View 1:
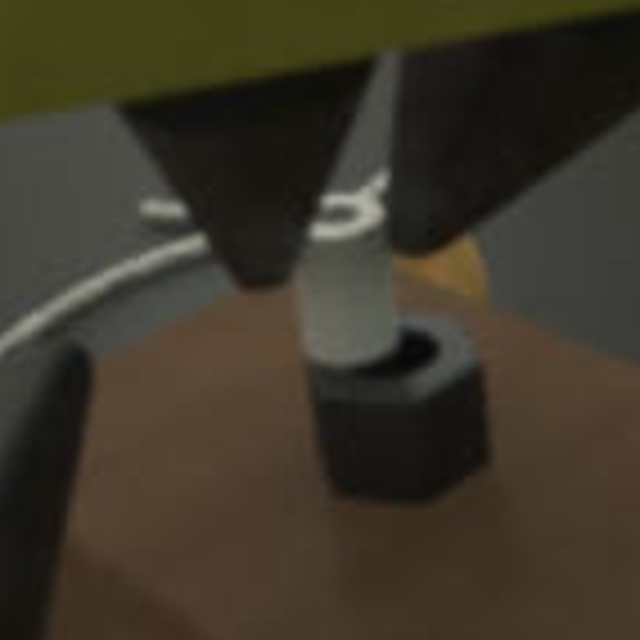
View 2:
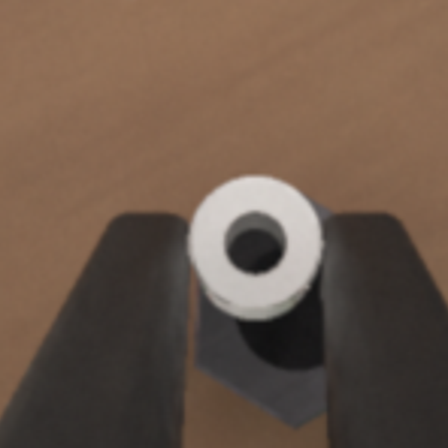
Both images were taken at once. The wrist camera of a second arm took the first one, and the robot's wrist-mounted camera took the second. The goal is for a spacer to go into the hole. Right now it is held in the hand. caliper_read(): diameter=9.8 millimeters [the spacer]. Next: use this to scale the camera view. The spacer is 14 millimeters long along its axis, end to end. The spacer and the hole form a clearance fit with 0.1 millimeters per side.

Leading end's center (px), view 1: [350, 339]
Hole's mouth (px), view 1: [391, 352]
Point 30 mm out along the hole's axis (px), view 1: [361, 77]
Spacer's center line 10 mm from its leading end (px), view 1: [340, 252]
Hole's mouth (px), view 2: [296, 307]
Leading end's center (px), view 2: [255, 257]
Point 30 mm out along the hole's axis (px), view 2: [307, 286]
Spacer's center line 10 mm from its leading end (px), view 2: [255, 247]
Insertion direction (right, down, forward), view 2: [0.00, 0.27, 0.96]
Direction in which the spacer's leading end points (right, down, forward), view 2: [0.00, 0.27, 0.96]
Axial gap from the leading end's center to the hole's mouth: 0.2 mm
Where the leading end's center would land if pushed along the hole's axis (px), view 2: [255, 257]
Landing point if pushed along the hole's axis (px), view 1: [351, 340]

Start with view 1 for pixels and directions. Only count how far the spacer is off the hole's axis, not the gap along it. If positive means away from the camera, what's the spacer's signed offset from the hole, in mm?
+3.3 mm

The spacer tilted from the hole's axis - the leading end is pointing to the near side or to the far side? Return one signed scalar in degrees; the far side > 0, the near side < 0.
0

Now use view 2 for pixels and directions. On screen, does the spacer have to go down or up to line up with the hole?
Down
